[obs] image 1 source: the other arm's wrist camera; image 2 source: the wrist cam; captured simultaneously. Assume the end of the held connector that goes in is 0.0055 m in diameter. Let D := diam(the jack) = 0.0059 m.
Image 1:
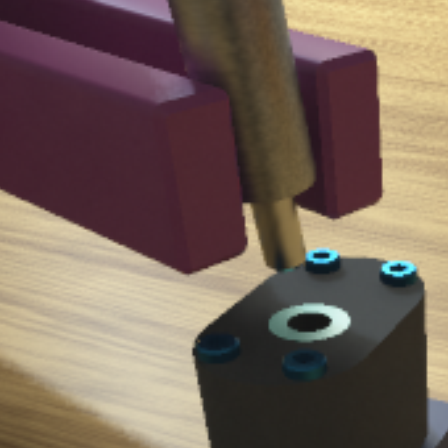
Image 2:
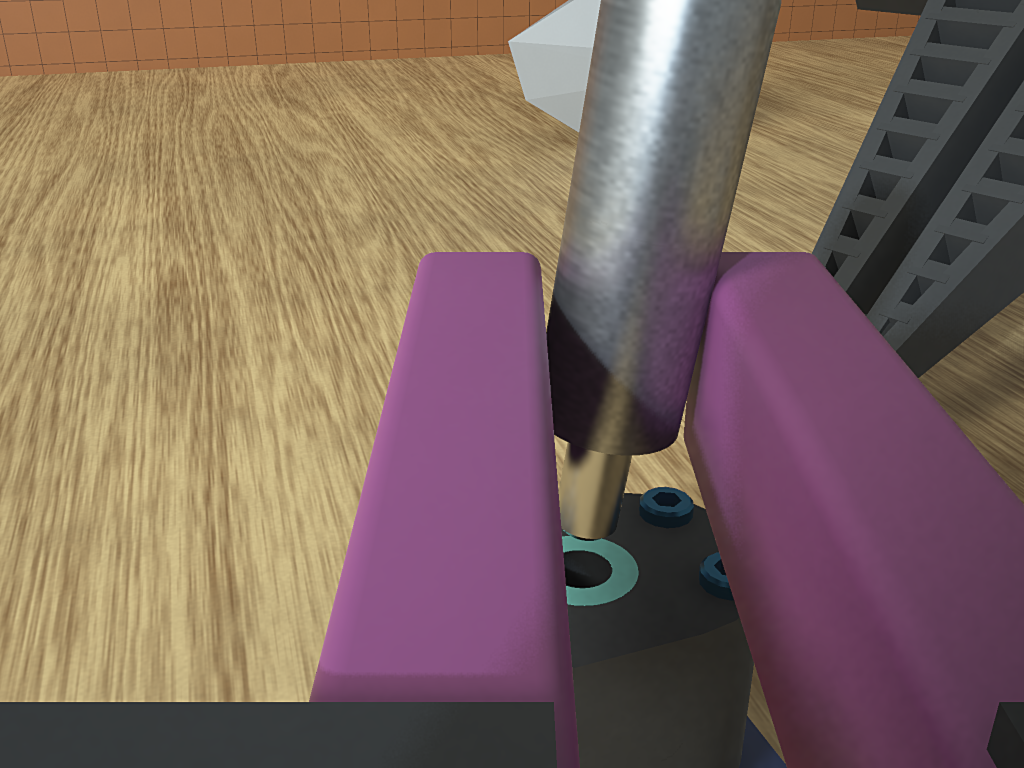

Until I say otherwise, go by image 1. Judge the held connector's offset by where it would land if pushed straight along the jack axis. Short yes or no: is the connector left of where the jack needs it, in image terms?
Yes
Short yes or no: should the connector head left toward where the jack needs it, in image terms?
No
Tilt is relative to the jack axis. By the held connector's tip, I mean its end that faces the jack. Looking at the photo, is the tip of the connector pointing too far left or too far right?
It's pointing too far right.
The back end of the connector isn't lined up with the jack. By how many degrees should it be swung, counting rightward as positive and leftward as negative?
+6°
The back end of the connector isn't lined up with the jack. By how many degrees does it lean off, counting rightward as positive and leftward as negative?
-6°
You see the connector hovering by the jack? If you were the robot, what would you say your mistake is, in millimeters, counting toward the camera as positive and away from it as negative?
-3 mm
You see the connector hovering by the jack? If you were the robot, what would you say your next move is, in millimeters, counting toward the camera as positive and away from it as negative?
+3 mm
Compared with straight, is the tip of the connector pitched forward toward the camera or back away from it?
The tip is pitched back away from the camera.
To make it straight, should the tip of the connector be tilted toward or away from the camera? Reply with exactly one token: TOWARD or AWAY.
TOWARD
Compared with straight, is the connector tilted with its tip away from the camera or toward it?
It's tilted with its tip away from the camera.
